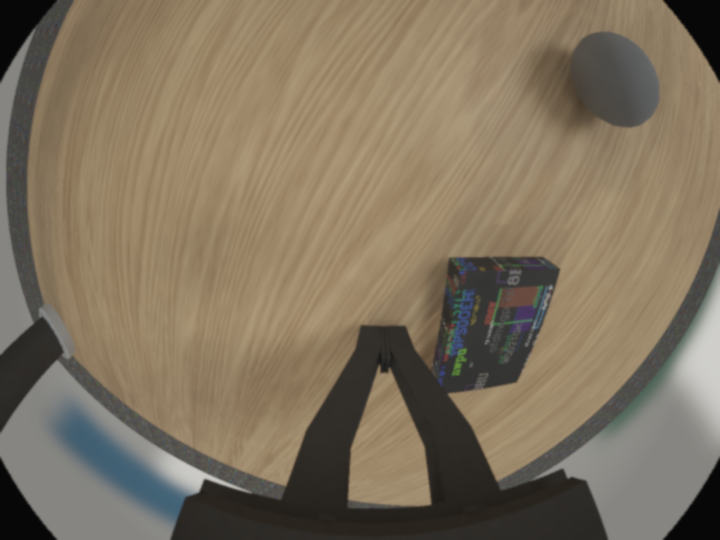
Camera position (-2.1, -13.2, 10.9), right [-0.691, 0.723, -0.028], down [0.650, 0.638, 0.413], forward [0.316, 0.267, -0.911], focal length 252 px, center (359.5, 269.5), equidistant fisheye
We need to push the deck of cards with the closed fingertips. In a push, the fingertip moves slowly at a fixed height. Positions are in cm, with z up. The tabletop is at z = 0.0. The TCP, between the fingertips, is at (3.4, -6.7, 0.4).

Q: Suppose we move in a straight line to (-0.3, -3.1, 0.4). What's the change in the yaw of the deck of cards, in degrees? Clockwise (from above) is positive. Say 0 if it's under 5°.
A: 0
